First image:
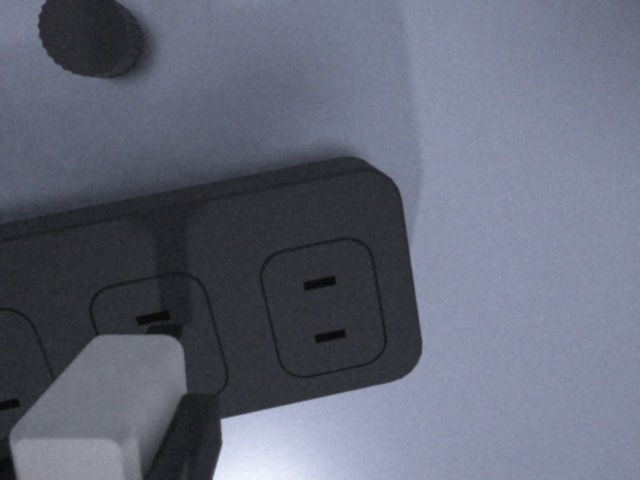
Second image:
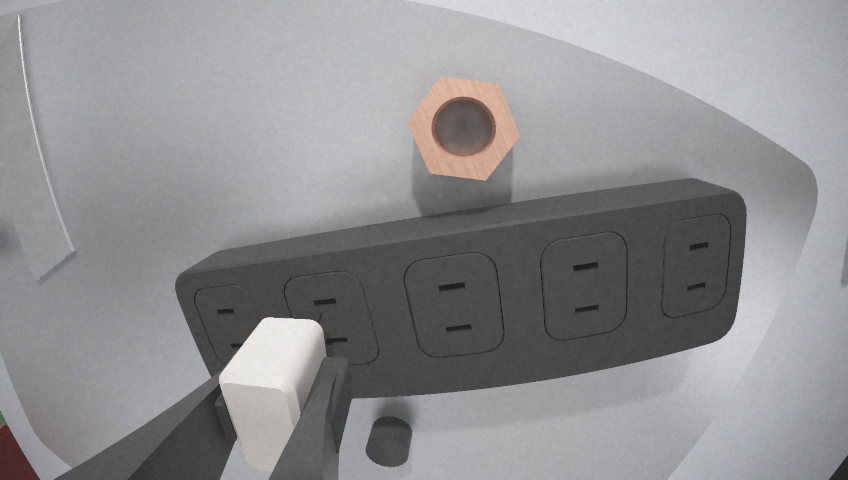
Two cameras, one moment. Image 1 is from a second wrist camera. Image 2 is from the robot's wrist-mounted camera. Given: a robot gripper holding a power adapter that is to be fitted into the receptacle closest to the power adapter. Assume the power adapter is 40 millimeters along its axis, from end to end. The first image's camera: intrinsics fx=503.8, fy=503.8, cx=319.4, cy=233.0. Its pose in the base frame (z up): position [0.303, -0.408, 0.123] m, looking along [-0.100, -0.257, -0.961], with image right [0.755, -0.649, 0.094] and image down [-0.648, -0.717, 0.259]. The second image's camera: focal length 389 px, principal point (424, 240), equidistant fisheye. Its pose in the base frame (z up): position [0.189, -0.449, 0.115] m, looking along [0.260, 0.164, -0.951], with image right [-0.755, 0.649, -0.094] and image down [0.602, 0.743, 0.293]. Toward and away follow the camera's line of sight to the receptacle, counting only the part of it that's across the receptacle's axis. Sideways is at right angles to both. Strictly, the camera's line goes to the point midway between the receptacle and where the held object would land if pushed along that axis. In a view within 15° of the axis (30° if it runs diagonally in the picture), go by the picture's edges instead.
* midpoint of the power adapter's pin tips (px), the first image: (170, 355)
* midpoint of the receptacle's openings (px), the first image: (161, 344)
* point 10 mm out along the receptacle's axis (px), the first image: (150, 368)
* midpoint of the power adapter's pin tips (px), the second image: (314, 333)
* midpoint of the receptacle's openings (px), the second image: (330, 322)
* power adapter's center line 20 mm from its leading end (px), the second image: (293, 374)
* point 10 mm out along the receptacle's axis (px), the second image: (319, 340)
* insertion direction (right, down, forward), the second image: [0.09, -0.29, 0.95]
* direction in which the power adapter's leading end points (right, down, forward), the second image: [0.00, -0.28, 0.96]
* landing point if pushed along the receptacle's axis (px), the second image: (321, 323)
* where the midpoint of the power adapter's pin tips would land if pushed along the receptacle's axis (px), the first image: (175, 341)

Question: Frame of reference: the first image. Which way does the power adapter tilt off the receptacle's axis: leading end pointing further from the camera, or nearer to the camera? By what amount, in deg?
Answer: 3.2° nearer

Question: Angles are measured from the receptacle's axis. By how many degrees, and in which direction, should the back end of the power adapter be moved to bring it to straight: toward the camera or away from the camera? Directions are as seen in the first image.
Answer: 3.2°, toward the camera

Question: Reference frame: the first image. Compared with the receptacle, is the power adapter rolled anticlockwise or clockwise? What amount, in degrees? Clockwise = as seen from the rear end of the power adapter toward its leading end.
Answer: 10.4° clockwise

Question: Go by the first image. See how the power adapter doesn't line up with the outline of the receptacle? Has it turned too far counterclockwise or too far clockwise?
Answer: clockwise

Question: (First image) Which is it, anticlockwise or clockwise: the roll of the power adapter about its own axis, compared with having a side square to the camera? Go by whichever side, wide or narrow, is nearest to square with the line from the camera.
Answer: anticlockwise

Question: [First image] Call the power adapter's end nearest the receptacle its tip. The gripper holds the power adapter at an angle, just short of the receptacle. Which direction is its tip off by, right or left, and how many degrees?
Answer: Right, 4.5 degrees

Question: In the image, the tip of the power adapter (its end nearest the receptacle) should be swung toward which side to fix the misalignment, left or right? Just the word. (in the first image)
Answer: left

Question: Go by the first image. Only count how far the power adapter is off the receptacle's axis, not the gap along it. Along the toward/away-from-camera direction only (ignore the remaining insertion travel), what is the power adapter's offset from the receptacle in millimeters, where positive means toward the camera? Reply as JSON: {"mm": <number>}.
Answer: {"mm": 2}

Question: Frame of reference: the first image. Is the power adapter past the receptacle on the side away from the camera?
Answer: No

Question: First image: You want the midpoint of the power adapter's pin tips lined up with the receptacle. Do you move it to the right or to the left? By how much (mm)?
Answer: 3 mm left

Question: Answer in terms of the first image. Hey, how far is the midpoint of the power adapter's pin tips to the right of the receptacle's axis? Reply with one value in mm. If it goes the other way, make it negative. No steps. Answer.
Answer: 3

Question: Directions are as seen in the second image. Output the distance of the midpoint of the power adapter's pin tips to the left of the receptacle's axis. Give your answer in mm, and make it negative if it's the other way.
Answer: 2

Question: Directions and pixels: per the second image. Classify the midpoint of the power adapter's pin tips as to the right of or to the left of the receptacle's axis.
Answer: left
